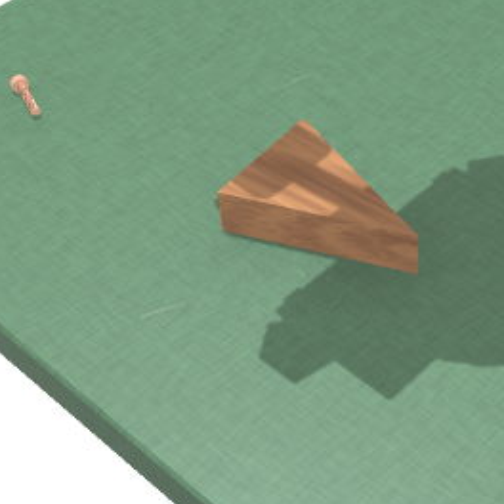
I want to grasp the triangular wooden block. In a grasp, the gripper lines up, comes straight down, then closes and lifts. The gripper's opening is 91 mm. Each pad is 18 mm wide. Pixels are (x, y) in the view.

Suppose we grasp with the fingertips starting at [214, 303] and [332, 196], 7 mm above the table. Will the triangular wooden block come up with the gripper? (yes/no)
no
